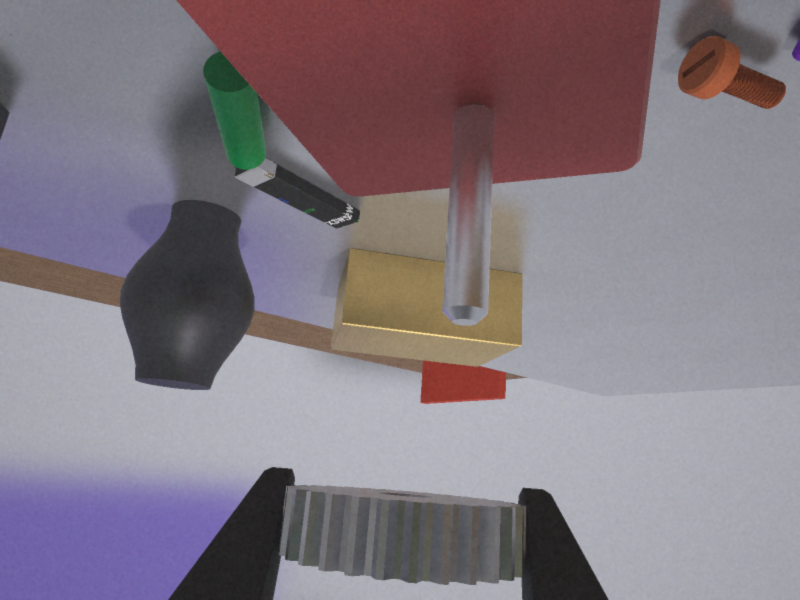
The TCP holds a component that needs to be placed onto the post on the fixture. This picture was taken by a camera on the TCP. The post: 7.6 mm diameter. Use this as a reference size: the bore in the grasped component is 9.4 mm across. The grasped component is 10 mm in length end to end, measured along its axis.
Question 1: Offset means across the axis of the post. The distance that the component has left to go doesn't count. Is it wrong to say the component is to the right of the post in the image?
Yes

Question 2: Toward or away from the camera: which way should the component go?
Toward the camera

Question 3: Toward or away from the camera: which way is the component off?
Away from the camera

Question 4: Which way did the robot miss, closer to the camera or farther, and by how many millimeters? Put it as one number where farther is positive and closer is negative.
+7.8 mm
